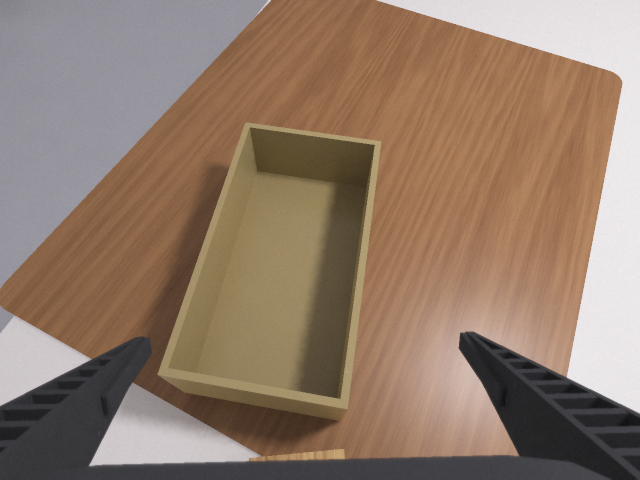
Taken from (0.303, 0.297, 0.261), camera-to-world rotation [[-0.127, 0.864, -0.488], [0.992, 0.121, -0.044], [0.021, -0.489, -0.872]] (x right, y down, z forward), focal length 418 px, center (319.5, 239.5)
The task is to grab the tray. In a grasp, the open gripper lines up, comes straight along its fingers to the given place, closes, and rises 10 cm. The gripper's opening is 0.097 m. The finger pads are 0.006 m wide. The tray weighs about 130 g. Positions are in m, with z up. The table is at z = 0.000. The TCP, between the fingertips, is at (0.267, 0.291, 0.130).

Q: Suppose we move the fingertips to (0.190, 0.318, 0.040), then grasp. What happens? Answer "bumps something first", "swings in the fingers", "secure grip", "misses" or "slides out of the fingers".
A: secure grip

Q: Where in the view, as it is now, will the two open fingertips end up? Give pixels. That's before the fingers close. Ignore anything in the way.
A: (289, 262) and (452, 261)

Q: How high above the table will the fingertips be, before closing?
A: 0.040 m

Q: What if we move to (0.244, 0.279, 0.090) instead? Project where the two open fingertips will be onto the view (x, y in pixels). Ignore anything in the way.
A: (173, 312) and (401, 309)

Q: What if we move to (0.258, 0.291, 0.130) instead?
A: (160, 317) and (457, 313)

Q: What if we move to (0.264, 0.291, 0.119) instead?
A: (166, 343) and (449, 338)

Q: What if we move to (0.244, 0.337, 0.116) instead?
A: (307, 308) and (569, 304)

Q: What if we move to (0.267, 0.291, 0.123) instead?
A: (158, 350) and (452, 346)

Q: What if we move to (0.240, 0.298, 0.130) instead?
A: (198, 268) and (477, 265)

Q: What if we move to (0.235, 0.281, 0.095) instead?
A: (180, 288) and (407, 285)

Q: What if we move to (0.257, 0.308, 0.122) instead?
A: (220, 326) and (501, 322)
